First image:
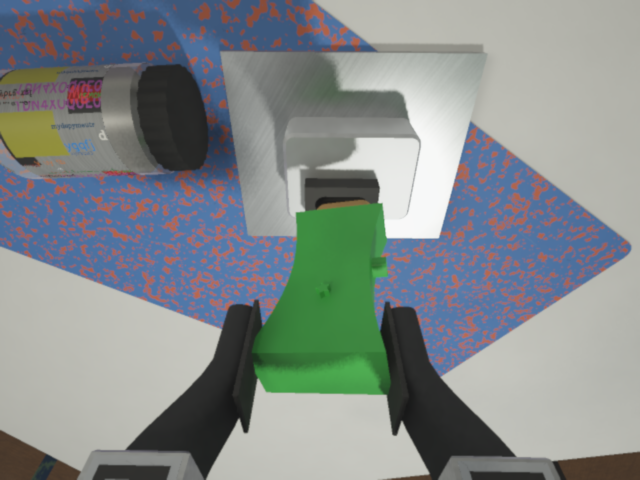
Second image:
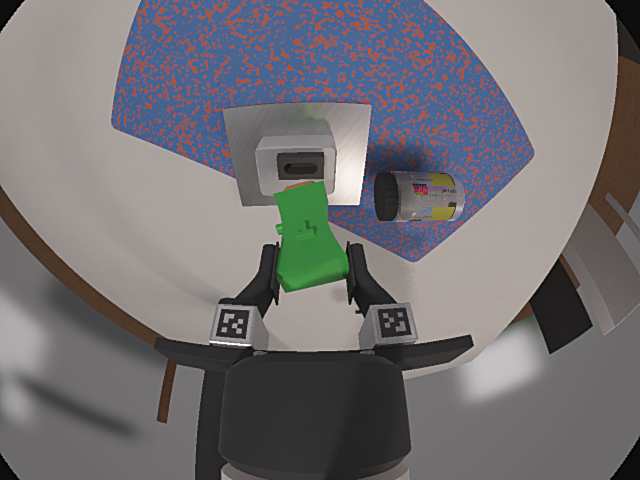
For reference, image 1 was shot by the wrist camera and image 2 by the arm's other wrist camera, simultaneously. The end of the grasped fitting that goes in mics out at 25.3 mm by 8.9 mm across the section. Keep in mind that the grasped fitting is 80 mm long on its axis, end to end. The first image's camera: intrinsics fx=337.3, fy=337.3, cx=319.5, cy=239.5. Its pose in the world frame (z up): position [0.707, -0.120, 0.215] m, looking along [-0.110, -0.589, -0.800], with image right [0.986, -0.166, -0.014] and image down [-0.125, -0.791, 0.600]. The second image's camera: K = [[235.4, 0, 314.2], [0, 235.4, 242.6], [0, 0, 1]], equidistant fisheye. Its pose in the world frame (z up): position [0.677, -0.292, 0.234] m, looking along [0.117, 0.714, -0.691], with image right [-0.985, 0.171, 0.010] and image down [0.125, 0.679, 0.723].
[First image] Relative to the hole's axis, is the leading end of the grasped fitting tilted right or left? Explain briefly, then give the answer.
Leading end at (344, 210)
50 mm back along its center line: (332, 290)
If it were straight, that would be at (350, 290)
The difference has a component of 18.6 px left
At about 3.04 px/mm, that's 18.6 / 3.04 = 6.1 mm
Its rear end leans asin(6.1 / 50) = 7° that way, so its leading end points right
Final answer: Right
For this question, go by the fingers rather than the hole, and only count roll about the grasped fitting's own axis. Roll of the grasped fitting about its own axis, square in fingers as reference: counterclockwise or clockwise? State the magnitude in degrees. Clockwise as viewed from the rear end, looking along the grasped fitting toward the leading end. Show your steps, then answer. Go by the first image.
Across its leading end, its midline runs from (318, 212) to (370, 207)
Square in the fingers, that would run from (317, 208) to (370, 212)
So it's rolled about 12° counterclockwise
Final answer: Counterclockwise, 12°
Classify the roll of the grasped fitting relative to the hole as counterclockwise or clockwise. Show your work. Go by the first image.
Across its leading end, its midline runs from (318, 212) to (370, 207)
Matched to the hole, that would run from (317, 208) to (370, 212)
So it's rolled about 12° counterclockwise
Final answer: Counterclockwise
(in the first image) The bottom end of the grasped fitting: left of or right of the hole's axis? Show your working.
Leading end at (344, 210), hole at (341, 205)
Gap along the axis ≈ 16.2 mm
Pushed straight in, it lands at (342, 192)
Its miss has a component of 2.3 px right
Scale that way ≈ 2.04 px/mm
Offset = 2.3 / 2.04 = 1.1 mm
Final answer: Right
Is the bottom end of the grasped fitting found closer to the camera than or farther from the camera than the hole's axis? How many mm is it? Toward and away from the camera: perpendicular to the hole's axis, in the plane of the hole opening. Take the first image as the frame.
Closer, 7.4 mm
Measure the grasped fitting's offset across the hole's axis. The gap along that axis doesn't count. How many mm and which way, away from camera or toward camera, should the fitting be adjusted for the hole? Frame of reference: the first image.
7.4 mm away from the camera.
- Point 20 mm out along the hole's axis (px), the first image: (343, 228)
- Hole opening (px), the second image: (300, 168)
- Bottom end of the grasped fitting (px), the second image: (299, 187)
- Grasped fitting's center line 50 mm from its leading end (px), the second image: (307, 233)
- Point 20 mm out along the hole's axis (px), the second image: (299, 182)
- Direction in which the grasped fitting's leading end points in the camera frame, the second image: [-0.13, -0.71, 0.69]
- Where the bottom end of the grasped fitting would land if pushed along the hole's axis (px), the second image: (300, 176)
